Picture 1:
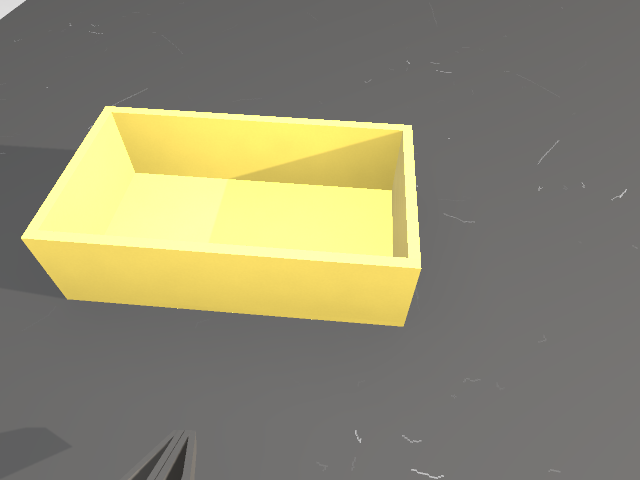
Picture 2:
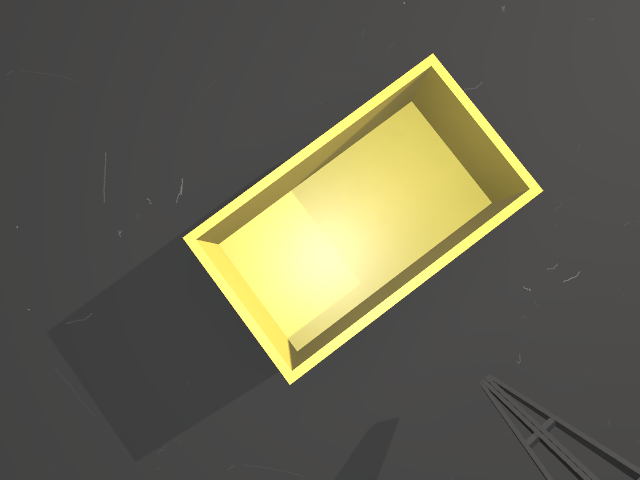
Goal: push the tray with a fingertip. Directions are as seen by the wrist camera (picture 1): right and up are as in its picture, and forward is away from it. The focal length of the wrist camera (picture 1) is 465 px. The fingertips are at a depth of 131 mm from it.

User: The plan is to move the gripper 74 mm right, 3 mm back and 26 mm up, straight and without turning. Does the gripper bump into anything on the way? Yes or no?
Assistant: No

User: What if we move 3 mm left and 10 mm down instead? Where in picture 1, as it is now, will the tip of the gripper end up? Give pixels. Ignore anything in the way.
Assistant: (174, 475)

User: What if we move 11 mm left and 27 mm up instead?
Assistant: (145, 344)

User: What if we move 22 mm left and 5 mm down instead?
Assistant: (107, 457)

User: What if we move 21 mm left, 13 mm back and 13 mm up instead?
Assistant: (86, 413)
